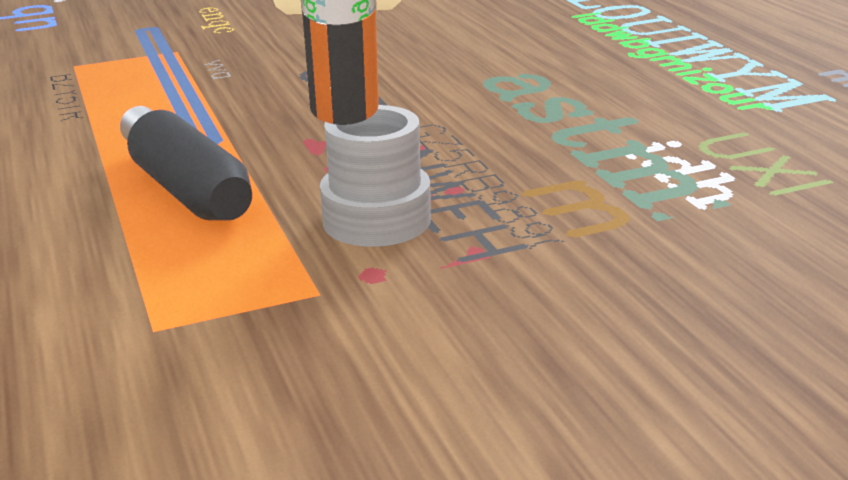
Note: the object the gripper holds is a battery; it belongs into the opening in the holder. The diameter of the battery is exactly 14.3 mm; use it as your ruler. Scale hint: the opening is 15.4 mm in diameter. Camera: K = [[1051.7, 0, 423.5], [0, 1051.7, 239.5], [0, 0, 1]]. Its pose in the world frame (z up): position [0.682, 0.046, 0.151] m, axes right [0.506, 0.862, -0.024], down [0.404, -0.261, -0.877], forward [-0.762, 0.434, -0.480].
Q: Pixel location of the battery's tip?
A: (344, 106)

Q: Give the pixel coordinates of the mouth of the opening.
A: (371, 122)

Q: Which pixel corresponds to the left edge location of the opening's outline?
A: (335, 124)

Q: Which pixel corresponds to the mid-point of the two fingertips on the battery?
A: (339, 10)

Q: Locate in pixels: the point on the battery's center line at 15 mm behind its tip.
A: (340, 43)

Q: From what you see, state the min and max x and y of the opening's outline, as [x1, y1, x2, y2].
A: [335, 109, 407, 136]

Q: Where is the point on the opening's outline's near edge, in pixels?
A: (373, 136)

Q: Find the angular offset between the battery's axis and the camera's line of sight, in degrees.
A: 57.0

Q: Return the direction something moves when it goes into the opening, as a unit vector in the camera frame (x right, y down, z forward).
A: [0.02, 0.88, 0.48]

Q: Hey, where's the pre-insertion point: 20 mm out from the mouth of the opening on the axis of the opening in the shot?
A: (367, 31)

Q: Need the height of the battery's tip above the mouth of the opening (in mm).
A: 5.1

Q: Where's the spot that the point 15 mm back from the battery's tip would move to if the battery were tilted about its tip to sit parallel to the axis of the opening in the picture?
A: (339, 37)

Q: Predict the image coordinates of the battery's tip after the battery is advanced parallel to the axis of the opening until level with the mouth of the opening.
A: (345, 129)

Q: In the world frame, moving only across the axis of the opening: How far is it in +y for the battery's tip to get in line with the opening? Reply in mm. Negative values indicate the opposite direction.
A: 6.4

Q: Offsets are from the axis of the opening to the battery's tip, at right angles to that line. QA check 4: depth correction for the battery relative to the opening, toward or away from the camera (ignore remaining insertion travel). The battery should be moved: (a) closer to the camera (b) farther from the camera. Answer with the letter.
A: b

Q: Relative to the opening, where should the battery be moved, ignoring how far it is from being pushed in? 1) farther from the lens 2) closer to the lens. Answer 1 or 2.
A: 1

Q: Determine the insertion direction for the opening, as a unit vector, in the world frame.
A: [0.00, 0.00, -1.00]

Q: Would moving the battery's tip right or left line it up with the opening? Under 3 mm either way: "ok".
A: right

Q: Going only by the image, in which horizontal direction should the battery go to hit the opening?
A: Rightward

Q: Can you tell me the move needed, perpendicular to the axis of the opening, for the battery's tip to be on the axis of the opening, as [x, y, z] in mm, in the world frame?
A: [-0.4, 6.4, 0.0]

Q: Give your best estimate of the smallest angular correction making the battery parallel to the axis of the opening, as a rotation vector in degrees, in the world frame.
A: [-5, -11, 0]

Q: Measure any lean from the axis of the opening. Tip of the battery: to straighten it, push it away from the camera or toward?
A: Toward

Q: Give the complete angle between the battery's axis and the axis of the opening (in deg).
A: 11.7
